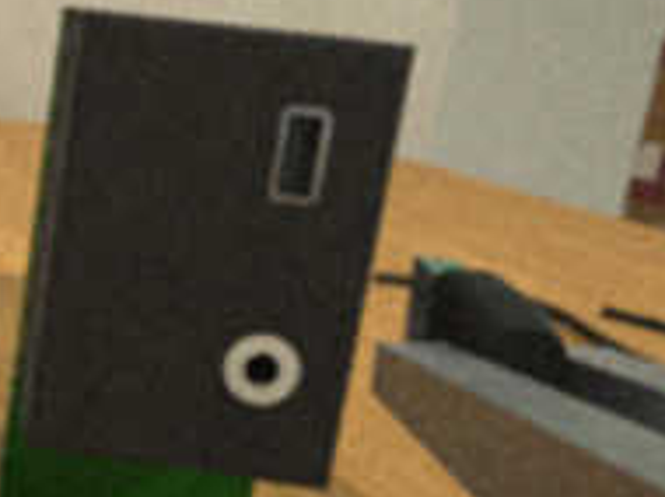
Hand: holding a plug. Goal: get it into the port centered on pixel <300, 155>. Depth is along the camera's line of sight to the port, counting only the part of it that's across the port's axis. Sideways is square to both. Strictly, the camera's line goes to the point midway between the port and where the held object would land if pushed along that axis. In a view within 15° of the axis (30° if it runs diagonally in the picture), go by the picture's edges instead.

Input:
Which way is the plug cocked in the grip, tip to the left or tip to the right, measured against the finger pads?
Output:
Right

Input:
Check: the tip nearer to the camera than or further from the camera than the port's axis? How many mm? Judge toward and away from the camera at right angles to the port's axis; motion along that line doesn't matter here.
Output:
Further, 9 mm

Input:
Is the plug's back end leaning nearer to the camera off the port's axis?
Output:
Yes

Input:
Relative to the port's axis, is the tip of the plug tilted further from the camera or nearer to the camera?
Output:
Further

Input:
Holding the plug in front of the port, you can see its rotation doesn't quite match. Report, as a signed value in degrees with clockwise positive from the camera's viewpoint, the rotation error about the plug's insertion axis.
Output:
-4 degrees

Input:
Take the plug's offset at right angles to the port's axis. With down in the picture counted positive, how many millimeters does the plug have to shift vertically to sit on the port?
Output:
-9 mm

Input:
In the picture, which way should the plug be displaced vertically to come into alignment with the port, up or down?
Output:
Up

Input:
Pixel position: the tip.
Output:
(428, 308)

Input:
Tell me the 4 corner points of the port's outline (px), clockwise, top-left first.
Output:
(290, 112), (325, 116), (310, 198), (276, 193)

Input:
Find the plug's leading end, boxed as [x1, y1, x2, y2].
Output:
[400, 255, 457, 361]

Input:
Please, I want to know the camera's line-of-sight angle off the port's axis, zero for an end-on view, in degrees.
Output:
18 degrees

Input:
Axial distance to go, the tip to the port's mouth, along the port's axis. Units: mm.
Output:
41 mm

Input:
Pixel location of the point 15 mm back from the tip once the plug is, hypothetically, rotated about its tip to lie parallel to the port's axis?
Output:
(494, 353)

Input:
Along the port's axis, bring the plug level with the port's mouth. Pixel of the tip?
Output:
(316, 231)
